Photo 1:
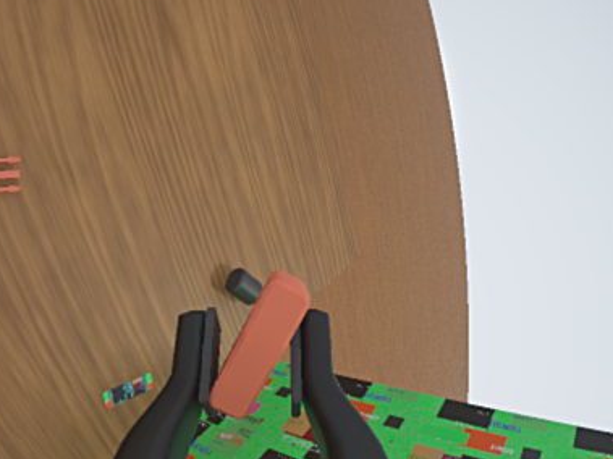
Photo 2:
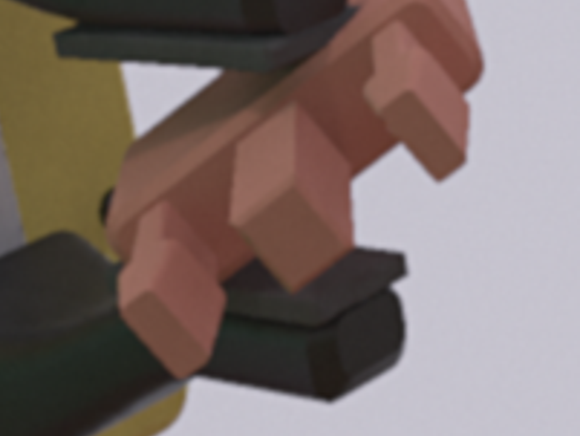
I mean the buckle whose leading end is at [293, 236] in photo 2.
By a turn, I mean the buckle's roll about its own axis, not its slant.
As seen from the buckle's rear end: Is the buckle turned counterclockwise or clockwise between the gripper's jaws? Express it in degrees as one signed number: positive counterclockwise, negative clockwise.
-29
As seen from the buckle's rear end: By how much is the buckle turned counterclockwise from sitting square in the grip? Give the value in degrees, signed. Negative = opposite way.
-29
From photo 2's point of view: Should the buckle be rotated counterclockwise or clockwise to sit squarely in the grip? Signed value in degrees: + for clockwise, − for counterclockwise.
29
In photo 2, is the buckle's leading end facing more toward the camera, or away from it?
toward
